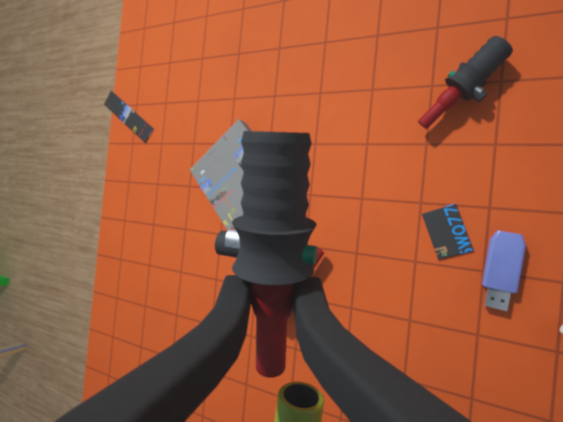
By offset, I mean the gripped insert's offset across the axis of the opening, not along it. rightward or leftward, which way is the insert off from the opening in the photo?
leftward
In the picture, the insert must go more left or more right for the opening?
More right
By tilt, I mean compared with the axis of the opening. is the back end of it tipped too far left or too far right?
left
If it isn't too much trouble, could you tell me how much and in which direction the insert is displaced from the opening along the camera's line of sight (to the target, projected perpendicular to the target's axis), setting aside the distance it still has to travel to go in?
7 mm away from the camera
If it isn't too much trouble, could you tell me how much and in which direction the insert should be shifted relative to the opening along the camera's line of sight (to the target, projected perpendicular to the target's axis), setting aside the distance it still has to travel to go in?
7 mm toward the camera
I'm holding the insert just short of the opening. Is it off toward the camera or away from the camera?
It's off away from the camera.
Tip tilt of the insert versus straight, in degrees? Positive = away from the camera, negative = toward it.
+5.6°
